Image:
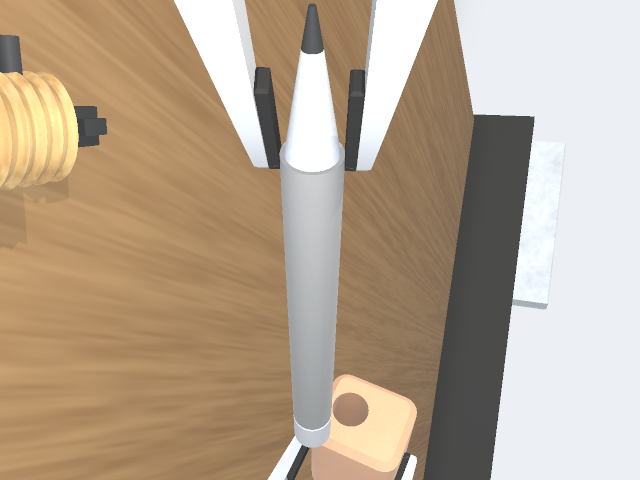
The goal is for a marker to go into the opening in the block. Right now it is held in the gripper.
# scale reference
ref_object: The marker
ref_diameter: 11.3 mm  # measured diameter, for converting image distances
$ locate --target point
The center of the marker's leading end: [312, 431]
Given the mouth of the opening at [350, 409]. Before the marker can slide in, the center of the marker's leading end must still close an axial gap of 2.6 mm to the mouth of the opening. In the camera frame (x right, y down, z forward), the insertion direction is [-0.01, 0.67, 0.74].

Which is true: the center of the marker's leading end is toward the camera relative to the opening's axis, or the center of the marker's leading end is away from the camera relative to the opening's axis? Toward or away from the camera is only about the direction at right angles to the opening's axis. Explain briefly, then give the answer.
Leading end at [312, 431], opening at [350, 409]
Gap along the axis ≈ 2.6 mm
Pushed straight in, it lands at [312, 434]
Its miss has a component of 27.9 px toward the camera
Scale that way ≈ 2.94 px/mm
Offset = 27.9 / 2.94 = 9.5 mm
Final answer: Toward
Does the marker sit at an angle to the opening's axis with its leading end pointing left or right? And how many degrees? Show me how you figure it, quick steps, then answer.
Leading end at [312, 431]
50 mm back along its center line: [312, 346]
If it were straight, that would be at [311, 346]
The difference has a component of 0.5 px right
At about 3.97 px/mm, that's 0.5 / 3.97 = 0.1 mm
Its tail end leans asin(0.1 / 50) = 0° that way
Final answer: 0°
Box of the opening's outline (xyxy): [332, 392, 368, 426]
